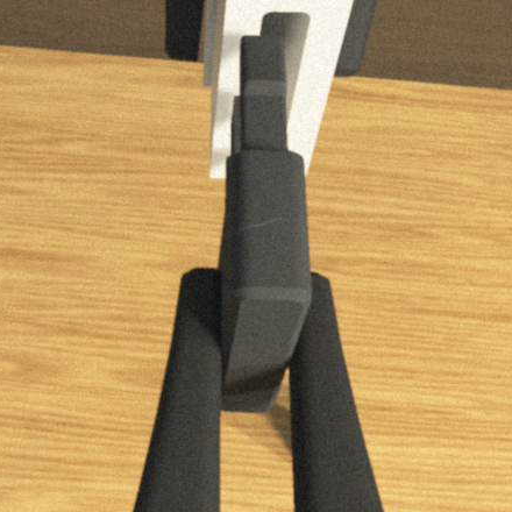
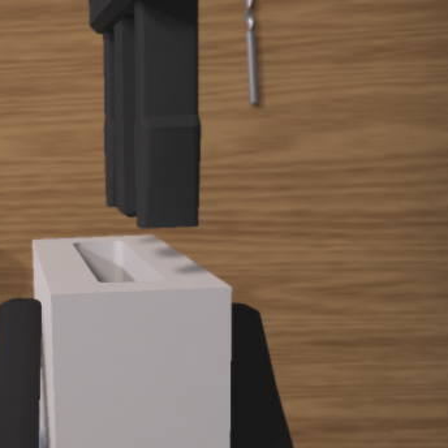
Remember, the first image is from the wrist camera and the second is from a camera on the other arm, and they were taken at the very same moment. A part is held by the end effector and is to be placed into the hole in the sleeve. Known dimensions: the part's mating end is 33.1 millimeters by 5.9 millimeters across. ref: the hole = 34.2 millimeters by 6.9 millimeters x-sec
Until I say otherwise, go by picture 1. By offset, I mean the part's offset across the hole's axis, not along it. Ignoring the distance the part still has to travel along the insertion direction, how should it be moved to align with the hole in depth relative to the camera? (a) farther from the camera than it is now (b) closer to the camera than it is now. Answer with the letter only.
a
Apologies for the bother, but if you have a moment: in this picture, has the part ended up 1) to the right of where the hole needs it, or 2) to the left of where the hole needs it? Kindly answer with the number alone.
2
